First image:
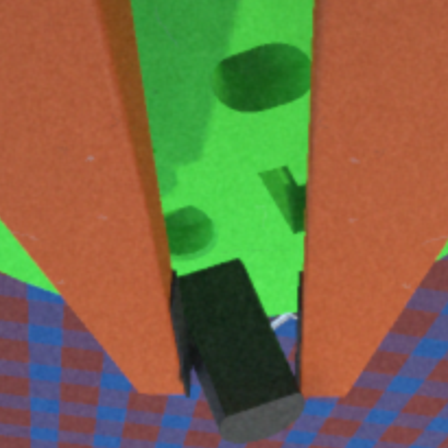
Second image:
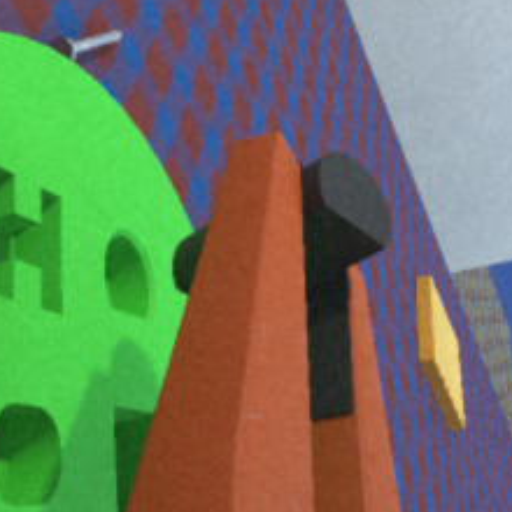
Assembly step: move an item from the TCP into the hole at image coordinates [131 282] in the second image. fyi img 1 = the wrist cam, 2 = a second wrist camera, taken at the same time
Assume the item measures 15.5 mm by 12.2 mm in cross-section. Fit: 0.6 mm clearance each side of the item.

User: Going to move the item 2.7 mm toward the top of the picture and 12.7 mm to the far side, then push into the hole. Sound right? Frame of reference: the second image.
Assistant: Not yet. Tilt the item's tail end 12.5° toward the bottom of the picture and 18.2° to the far side, pivoting on its leading end. Turn it 22.0° counterclockwise, as seen from its tail end. Then make that move, and guide it straight in.
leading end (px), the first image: (206, 283)
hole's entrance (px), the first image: (172, 232)
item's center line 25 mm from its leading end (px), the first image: (253, 395)
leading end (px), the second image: (209, 282)
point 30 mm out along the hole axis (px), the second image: (295, 244)
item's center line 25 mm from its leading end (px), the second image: (331, 214)
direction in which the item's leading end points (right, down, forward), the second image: [-0.74, 0.51, 0.44]
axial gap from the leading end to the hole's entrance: 19.2 mm
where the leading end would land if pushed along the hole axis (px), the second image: (98, 307)
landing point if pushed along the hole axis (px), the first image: (210, 198)
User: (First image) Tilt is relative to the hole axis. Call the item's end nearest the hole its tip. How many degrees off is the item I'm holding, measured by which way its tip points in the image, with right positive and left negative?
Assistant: -21.5°
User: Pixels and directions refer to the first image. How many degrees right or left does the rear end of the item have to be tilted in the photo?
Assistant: 21.5° left.
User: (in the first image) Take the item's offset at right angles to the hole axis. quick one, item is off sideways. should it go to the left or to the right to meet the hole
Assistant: to the left
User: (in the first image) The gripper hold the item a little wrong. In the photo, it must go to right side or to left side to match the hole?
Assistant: Left side
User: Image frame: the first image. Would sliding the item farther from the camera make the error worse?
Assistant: No
